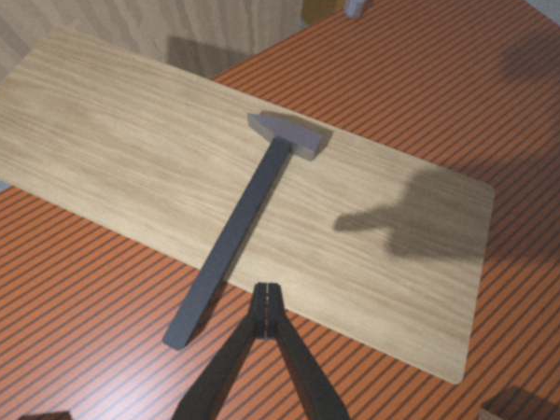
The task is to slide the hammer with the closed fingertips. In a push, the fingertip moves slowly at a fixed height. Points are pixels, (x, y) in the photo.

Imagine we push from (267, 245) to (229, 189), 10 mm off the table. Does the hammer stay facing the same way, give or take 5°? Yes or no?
No

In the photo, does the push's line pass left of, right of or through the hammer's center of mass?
Left of it

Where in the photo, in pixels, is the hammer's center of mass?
(281, 149)

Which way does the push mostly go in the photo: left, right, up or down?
up
